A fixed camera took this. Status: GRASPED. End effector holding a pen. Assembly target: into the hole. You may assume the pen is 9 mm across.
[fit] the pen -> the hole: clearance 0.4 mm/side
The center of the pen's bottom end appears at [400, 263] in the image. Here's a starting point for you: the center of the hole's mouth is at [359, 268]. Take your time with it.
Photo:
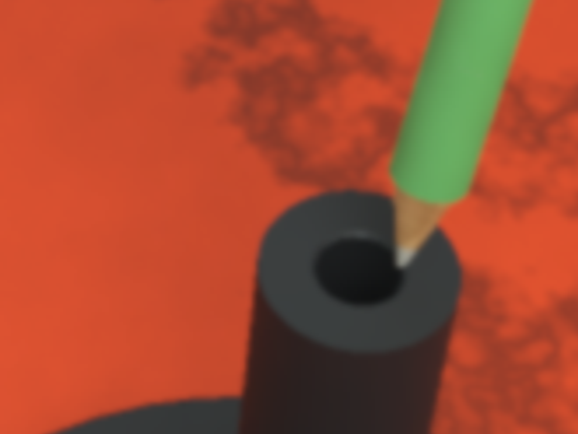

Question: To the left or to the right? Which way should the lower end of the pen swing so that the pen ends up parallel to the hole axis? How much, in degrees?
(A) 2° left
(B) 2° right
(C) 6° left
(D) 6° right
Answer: D

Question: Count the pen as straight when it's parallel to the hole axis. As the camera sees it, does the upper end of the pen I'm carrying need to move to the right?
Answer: No

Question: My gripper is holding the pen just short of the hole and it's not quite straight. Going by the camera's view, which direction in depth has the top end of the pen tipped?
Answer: Away from the camera

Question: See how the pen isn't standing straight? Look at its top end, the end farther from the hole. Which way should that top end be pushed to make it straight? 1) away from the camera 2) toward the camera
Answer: 2

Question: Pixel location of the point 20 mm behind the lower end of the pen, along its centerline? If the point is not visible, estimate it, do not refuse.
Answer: [446, 122]

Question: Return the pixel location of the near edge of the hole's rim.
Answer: [353, 302]

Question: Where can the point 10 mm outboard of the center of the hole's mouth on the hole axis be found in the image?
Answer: [368, 211]

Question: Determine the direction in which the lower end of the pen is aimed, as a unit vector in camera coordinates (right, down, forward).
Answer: [-0.19, 0.82, 0.53]

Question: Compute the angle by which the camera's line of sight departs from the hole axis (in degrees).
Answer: 39

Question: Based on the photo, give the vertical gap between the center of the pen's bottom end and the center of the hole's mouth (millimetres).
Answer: 1.2

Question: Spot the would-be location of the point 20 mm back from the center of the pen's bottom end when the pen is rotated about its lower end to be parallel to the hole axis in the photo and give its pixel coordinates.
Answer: [422, 146]

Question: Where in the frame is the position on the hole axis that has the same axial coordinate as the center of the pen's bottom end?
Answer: [360, 261]

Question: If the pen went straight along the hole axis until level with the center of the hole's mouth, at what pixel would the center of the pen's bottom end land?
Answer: [399, 270]
